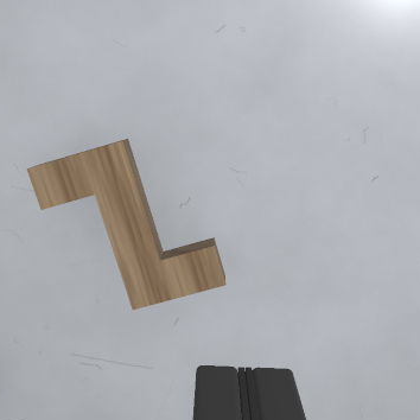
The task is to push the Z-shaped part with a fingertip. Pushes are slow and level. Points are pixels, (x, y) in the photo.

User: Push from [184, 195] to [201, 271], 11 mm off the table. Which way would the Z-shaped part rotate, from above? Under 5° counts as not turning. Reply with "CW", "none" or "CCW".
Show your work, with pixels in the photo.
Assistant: In the photo, it goes mostly down.
The center of mass is at [130, 224].
The push's line passes right of the center of mass.
Pushing down, right of the center of mass, turns it clockwise.
Answer: CW
